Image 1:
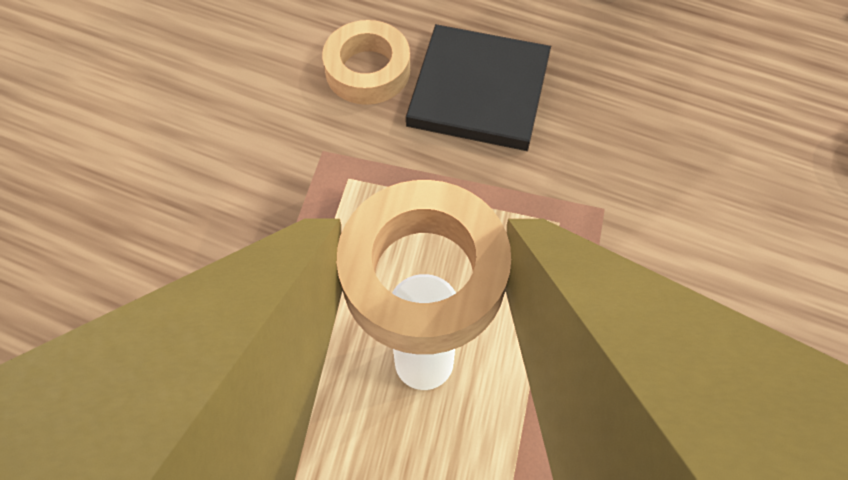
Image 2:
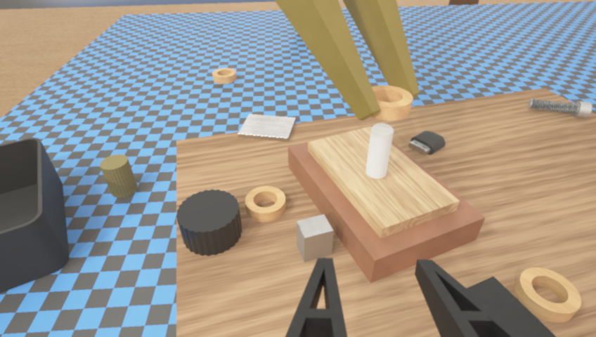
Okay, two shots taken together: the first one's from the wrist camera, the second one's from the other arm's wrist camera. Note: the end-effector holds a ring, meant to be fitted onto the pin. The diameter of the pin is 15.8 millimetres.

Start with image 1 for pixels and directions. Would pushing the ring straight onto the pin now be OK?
Yes. It's lined up and straight, so guide it straight on.
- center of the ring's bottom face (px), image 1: (424, 276)
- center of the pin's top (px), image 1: (423, 304)
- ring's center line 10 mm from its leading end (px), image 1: (423, 255)
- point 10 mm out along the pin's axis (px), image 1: (423, 286)
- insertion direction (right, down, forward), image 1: [0.00, 0.45, 0.89]
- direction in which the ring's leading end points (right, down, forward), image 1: [0.00, 0.45, 0.89]
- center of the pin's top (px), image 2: (382, 127)
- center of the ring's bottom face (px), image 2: (385, 109)
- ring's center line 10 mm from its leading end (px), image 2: (387, 96)
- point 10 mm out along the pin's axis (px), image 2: (384, 115)
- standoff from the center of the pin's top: 15.2 mm
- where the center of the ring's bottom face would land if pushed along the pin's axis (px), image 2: (382, 128)
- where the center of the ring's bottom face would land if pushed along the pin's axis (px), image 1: (424, 304)
